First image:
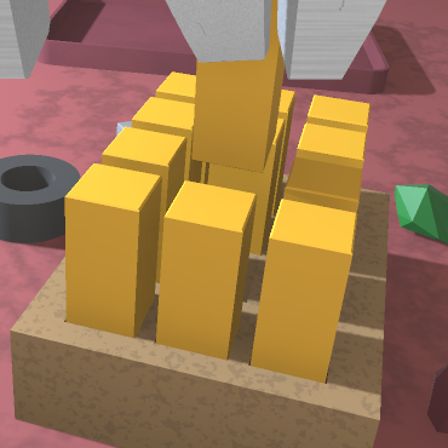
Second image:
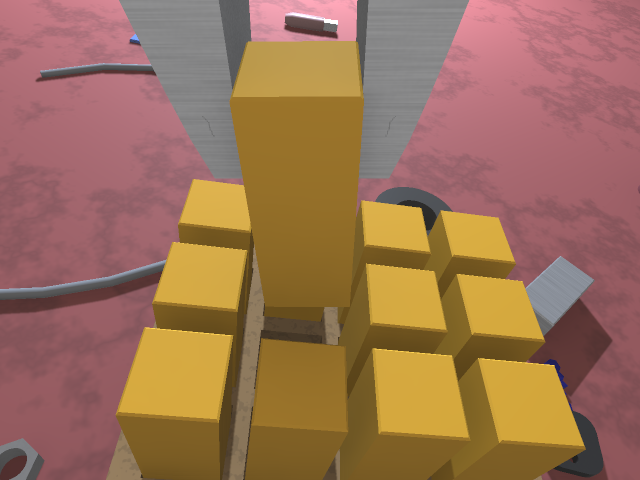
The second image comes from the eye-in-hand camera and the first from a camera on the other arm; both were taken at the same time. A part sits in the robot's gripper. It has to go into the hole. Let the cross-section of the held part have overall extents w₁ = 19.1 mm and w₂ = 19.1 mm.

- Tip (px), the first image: [234, 147]
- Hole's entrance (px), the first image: [220, 275]
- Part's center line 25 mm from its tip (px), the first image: [242, 66]
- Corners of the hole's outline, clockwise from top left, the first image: [196, 251], [258, 264], [246, 302], [179, 287]
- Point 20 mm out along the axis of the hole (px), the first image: [226, 219]
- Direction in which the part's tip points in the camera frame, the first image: [-0.04, 0.79, 0.61]
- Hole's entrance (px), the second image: [289, 360]
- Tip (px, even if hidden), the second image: [308, 274]
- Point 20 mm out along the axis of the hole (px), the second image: [297, 326]
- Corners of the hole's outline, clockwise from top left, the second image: [261, 329], [322, 335], [321, 394], [254, 388]
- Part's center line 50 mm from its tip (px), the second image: [300, 80]
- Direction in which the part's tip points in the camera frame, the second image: [0.01, 0.68, 0.74]
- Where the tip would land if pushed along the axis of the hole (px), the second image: [289, 360]
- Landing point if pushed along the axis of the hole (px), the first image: [220, 275]
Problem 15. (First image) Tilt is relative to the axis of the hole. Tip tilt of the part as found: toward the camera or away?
As found, the tip is tilted 9.4° away from the camera.
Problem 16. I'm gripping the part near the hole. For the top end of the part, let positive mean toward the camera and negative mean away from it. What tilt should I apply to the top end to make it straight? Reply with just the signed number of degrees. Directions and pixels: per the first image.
-9.4
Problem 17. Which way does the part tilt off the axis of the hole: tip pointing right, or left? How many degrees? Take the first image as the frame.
Right, 0.9°
